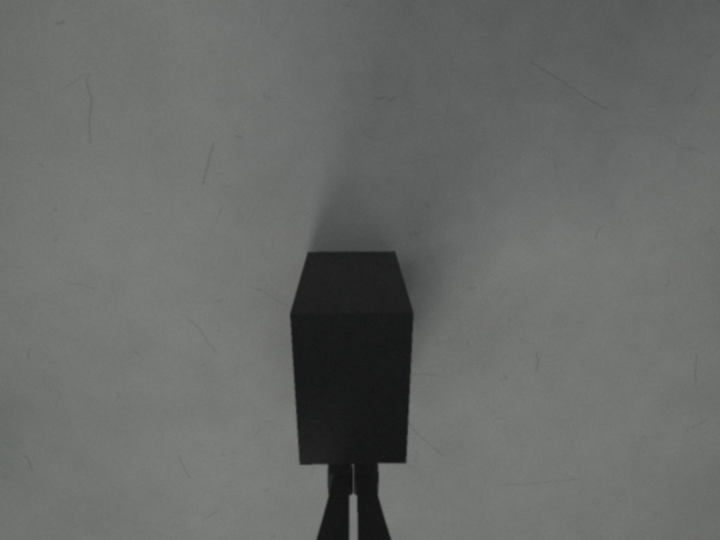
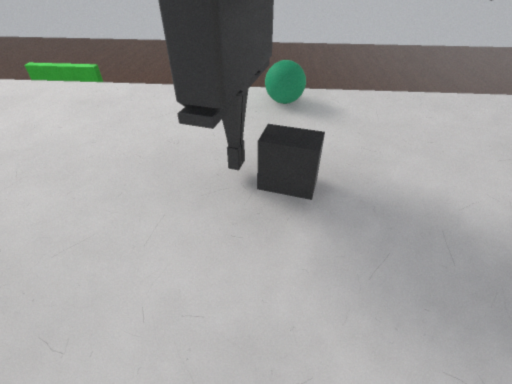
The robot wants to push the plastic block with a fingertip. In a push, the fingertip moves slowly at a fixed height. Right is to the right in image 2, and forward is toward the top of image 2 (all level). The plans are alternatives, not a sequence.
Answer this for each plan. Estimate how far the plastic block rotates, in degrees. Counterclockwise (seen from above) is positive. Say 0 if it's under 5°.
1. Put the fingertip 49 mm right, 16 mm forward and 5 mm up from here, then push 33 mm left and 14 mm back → 23
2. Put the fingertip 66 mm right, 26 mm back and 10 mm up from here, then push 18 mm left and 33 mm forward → 36
